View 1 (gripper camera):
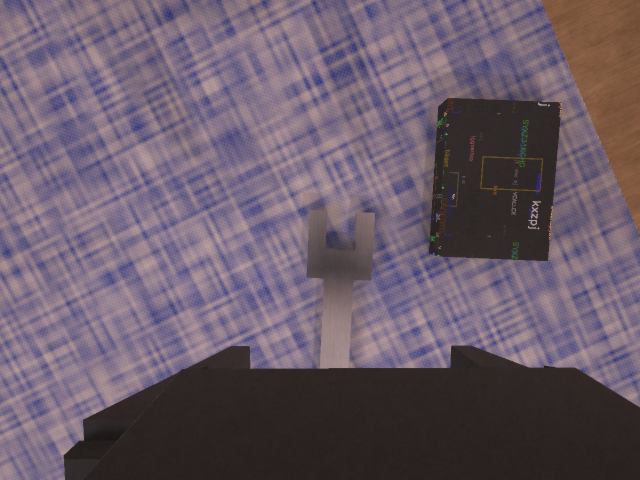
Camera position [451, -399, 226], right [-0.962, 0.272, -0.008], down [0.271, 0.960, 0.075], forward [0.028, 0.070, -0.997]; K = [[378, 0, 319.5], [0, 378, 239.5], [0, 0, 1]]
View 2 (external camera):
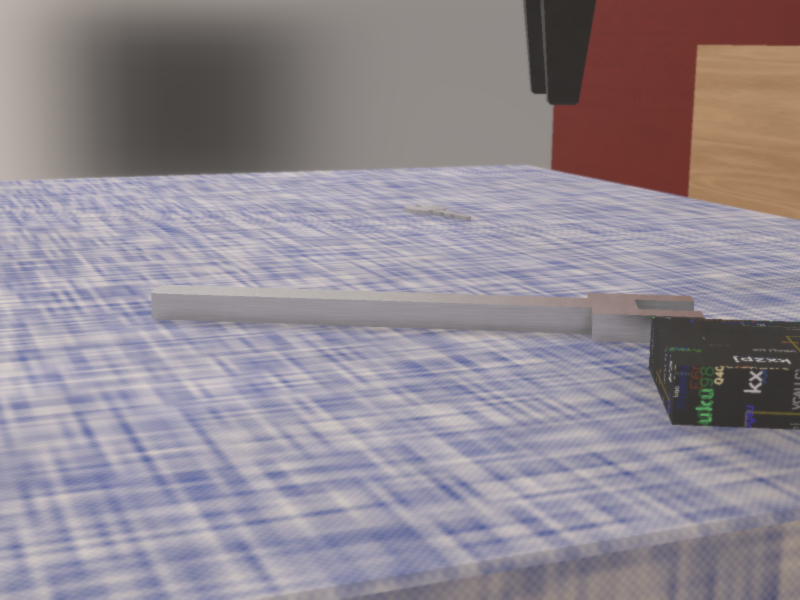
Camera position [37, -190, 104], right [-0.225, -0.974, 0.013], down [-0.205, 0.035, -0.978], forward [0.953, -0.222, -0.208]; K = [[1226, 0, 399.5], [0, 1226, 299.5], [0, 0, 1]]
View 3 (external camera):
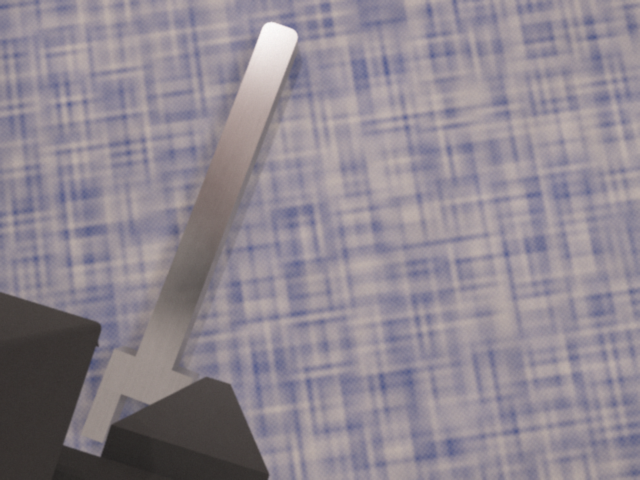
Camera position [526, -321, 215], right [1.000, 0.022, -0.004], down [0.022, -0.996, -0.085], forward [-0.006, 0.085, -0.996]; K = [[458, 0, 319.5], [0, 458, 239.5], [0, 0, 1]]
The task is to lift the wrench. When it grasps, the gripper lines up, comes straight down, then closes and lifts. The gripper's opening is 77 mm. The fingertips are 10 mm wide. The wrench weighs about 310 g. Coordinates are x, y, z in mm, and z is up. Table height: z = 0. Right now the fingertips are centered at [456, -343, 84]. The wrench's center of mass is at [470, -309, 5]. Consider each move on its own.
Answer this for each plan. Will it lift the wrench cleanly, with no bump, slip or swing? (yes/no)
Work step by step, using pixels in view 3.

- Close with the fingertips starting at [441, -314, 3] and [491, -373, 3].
Open fingertips: [138, 261] and [240, 393]
Their height above the table: 3 mm
Way in: clear.
The fingers overlap it by 7 mm from their tips.
Width at the pads: 27 mm
Once gripped, the pads press on it about 20° from head-on.
Weight: about 310 g
Center of mass: [200, 250], 30 mm horizontally from the middle of where it's gripped
That's more twist than the pads can resist.
Answer: no

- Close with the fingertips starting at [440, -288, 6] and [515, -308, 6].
Open fingertips: [137, 204] and [297, 250]
Their height above the table: 6 mm
Way in: clear.
The fingers overlap it by 4 mm from their tips.
Width at the pads: 17 mm
Once gripped, the pads press on it about 5° from head-on.
Weight: about 310 g
Center of mass: [200, 250], 12 mm horizontally from the middle of where it's gripped
The pads can hold that.
Answer: yes
